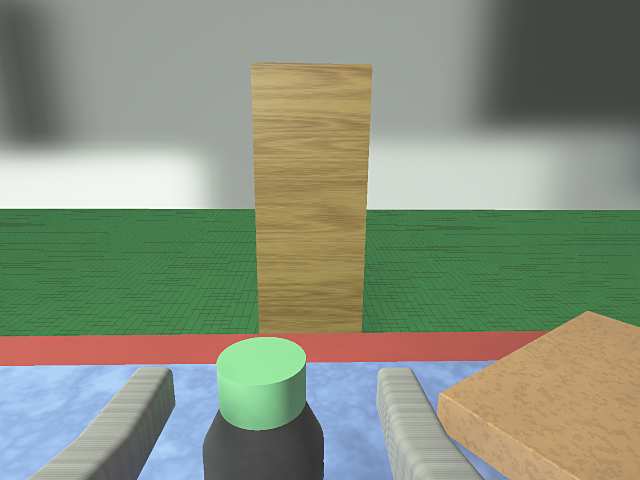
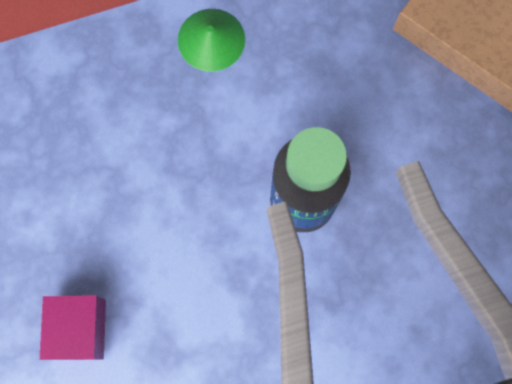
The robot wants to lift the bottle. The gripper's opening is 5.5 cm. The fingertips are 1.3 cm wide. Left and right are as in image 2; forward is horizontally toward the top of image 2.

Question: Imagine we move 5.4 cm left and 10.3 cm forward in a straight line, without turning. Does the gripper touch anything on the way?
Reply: No.
